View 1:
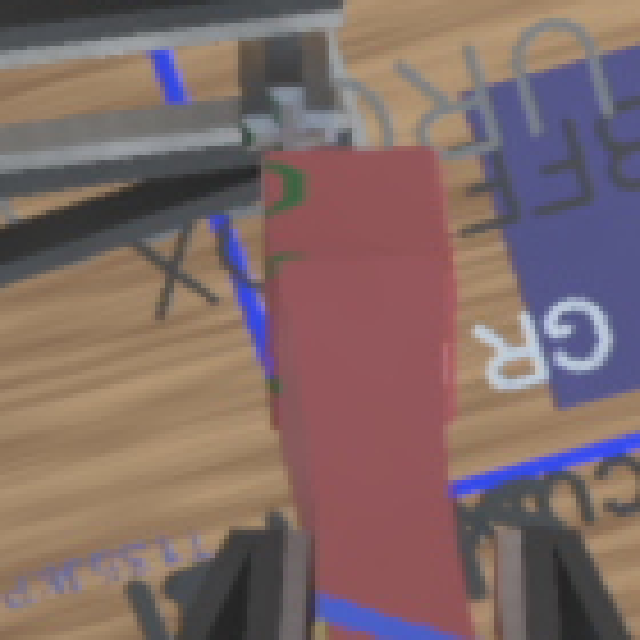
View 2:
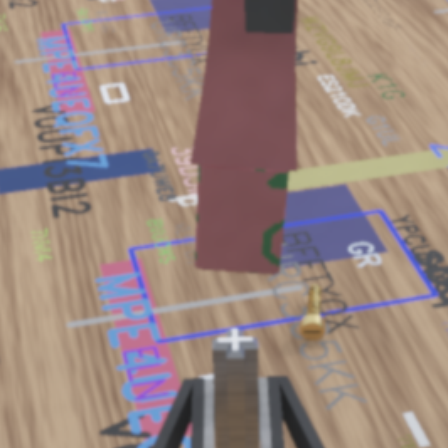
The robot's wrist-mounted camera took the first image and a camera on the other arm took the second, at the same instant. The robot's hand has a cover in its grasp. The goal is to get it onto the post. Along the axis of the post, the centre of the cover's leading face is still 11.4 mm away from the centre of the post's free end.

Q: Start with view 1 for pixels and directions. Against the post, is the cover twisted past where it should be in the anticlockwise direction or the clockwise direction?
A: clockwise

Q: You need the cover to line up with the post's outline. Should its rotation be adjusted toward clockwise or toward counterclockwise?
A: It should be adjusted toward counterclockwise.

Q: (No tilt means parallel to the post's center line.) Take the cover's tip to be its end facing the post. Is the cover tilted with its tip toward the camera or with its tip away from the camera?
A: It's tilted 4.2° with its tip toward the camera.

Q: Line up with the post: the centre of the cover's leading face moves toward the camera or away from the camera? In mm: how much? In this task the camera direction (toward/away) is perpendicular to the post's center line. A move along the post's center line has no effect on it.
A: Toward, 1 mm

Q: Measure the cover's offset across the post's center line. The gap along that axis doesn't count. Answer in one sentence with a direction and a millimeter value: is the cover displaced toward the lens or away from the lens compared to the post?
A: It is displaced 1 mm away from the lens.

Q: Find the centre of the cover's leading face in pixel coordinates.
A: (349, 223)

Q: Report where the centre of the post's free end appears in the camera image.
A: (289, 135)

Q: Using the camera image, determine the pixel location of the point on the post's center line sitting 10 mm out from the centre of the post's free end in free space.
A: (293, 206)

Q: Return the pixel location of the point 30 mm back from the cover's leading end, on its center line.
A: (377, 521)

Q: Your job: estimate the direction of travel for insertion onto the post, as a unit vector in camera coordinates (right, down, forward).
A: [-0.09, -0.50, 0.86]

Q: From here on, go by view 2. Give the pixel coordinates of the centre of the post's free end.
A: (235, 339)

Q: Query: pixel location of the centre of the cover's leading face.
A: (238, 250)

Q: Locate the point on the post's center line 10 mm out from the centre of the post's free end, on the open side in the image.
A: (233, 274)

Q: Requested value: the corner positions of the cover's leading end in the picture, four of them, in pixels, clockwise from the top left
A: (200, 226), (280, 232), (279, 276), (193, 270)

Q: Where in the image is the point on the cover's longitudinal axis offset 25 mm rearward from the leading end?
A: (251, 61)

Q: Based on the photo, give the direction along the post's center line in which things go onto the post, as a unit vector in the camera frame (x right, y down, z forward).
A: [0.01, 0.80, 0.60]

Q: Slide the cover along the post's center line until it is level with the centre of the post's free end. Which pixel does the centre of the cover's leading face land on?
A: (240, 324)

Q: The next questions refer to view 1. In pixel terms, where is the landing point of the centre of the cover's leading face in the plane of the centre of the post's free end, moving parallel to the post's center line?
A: (341, 142)
